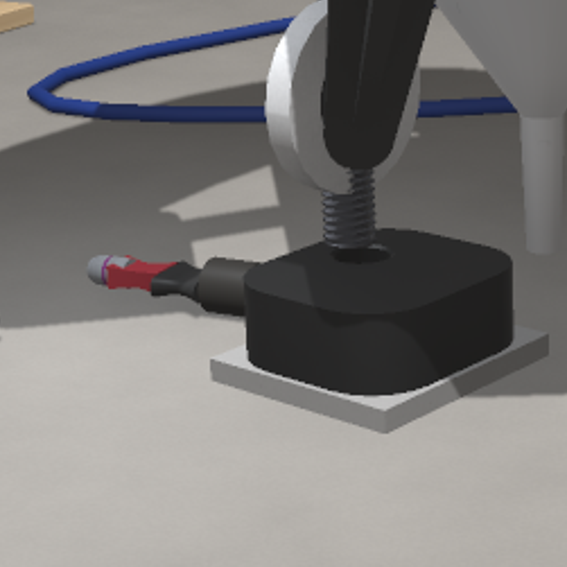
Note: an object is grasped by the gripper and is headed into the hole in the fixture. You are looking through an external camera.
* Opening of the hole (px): (362, 253)
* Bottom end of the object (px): (350, 242)
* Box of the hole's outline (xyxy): [333, 244, 390, 262]
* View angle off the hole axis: 72 deg
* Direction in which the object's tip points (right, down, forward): [0.04, 0.97, 0.22]
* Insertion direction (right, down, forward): [0.04, 0.97, 0.22]
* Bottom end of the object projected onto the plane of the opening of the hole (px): (350, 260)
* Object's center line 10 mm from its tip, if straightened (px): (348, 189)
